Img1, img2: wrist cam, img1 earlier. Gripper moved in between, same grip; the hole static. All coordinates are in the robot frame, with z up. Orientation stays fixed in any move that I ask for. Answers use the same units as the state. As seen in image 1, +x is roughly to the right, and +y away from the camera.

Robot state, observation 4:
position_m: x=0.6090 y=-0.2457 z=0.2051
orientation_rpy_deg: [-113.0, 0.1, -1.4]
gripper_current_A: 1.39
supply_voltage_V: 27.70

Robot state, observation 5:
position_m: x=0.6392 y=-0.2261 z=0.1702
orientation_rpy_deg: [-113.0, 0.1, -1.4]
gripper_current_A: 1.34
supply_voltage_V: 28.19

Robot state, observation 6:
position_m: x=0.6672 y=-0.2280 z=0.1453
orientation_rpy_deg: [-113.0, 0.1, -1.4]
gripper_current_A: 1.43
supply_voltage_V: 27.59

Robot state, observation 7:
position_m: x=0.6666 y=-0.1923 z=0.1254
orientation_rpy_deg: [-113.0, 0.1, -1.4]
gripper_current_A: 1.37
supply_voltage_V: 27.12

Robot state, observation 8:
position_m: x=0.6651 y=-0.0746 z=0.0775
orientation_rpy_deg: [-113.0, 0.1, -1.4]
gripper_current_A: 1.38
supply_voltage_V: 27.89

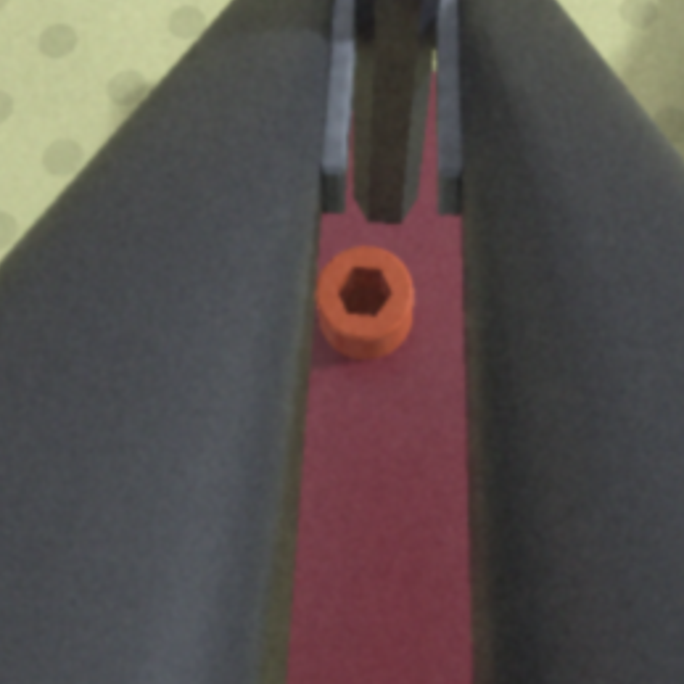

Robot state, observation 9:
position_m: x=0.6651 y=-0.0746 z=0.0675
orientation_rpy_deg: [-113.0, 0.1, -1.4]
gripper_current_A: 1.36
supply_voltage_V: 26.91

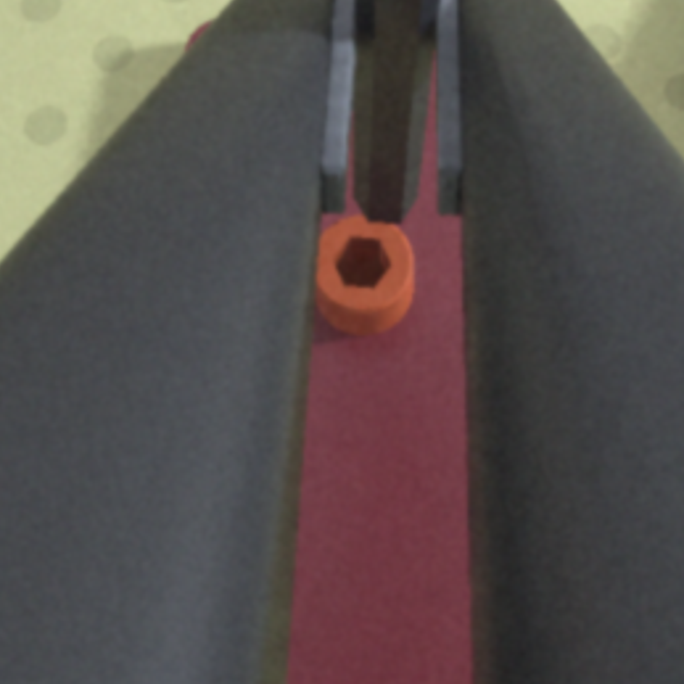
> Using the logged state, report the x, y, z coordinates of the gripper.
x=0.6651 y=-0.0746 z=0.0675
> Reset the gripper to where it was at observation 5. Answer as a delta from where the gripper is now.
x=-0.0259 y=-0.1515 z=0.1027
